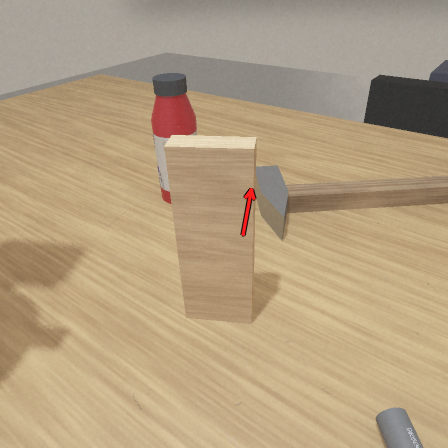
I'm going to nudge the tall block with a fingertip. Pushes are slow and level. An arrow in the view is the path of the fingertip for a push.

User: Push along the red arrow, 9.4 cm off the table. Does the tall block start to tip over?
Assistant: Yes

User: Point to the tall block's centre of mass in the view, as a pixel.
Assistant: [216, 240]
